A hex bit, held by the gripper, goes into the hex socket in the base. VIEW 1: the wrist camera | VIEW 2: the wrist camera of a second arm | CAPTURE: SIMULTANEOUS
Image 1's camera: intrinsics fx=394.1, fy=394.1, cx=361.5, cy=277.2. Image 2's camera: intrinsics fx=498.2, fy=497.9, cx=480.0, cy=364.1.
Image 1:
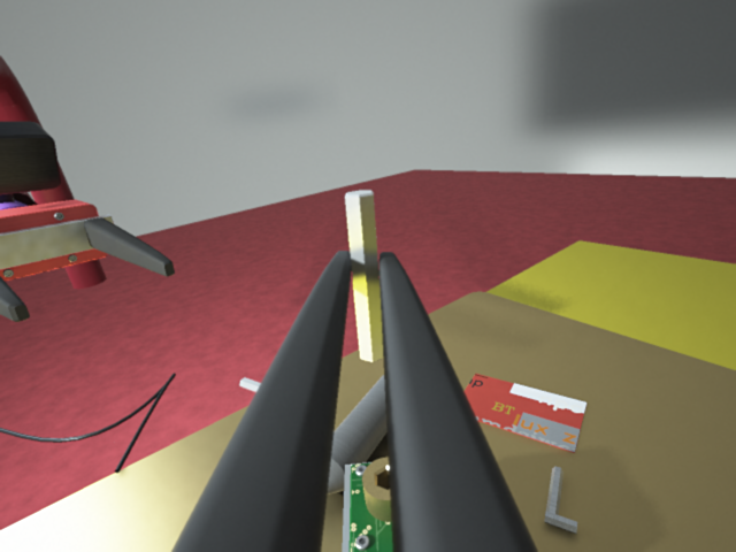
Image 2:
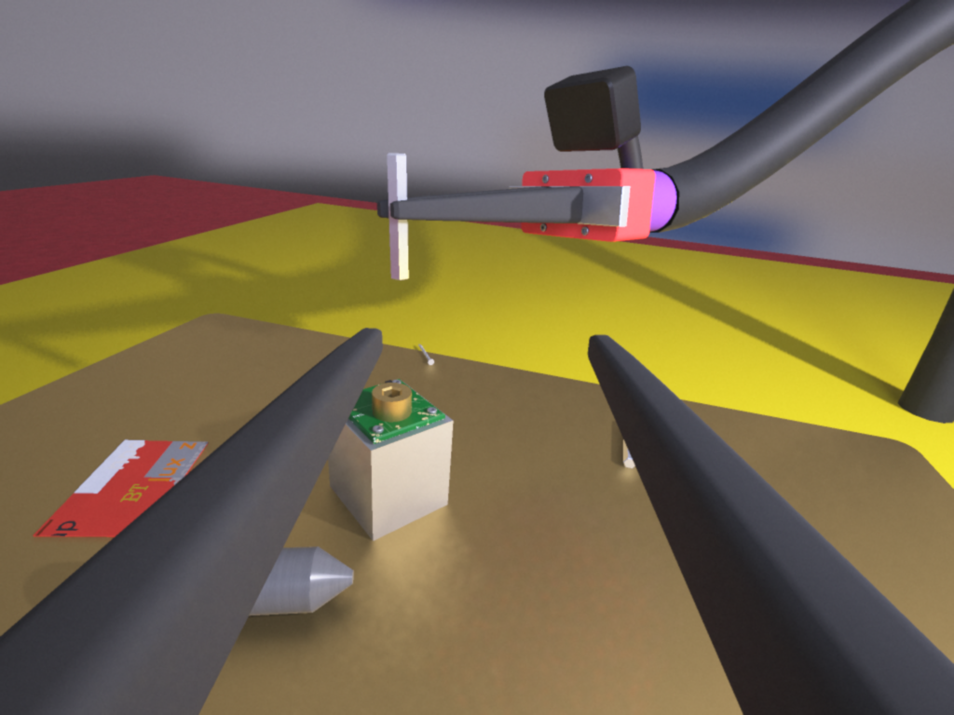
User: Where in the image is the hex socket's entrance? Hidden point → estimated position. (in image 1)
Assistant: (387, 477)

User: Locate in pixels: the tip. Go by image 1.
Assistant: (372, 355)

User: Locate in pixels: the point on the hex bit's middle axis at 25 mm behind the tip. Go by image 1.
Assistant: (367, 290)

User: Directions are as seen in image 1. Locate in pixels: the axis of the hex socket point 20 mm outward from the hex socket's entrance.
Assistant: (382, 440)

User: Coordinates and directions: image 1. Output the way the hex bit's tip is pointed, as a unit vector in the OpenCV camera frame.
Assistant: [0.08, 0.93, 0.36]

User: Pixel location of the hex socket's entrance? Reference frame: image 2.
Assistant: (392, 391)

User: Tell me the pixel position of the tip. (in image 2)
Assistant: (399, 277)

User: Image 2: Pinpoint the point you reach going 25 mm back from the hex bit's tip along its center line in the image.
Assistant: (398, 226)

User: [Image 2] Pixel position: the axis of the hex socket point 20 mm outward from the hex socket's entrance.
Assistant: (392, 359)

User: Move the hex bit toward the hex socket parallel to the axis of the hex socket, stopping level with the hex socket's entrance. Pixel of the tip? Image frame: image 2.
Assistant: (398, 389)

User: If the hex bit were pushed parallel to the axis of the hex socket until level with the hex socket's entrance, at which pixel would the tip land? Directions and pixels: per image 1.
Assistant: (389, 486)

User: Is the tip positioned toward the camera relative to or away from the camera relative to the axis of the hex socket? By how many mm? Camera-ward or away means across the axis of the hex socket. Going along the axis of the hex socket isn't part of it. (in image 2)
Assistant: 2.8 mm away

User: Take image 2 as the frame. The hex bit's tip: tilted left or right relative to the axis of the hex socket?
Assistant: right

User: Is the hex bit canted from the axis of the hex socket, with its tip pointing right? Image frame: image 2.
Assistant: yes

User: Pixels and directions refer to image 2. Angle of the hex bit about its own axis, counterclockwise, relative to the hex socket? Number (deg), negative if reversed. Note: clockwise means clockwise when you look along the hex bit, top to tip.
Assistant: -1.8

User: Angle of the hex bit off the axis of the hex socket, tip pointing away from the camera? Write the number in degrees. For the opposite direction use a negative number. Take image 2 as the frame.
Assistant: -1.4
